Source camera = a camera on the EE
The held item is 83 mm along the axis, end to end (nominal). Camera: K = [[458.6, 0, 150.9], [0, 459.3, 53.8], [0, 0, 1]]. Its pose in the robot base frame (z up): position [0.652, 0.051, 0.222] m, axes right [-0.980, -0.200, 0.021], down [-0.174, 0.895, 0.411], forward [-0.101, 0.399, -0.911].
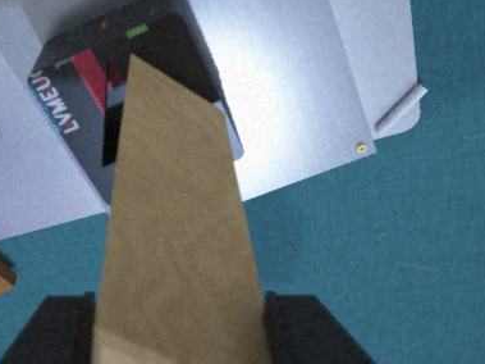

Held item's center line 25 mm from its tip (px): (158, 156)
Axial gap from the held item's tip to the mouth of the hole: 1 mm
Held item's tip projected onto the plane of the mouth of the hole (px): (159, 101)
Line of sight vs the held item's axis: 34°
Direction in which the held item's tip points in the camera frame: [0.02, -0.46, 0.89]
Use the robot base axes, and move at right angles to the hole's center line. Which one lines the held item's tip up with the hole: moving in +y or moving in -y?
+y
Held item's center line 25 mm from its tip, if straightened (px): (163, 152)
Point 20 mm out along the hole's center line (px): (140, 158)
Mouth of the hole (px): (140, 119)
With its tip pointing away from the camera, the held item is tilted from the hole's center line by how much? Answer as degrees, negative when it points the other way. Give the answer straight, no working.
-3
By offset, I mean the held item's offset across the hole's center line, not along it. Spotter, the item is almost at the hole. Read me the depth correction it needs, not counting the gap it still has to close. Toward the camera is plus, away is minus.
-6 mm
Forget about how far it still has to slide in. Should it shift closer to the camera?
No
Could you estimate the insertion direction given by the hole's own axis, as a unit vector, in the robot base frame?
[0.00, 0.00, -1.00]
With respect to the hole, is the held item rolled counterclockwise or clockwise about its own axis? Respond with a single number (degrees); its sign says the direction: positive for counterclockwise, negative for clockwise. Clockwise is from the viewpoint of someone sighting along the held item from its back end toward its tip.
0
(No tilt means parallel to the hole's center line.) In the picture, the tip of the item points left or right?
right
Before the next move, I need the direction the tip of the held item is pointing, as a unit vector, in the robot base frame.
[-0.03, -0.06, -1.00]
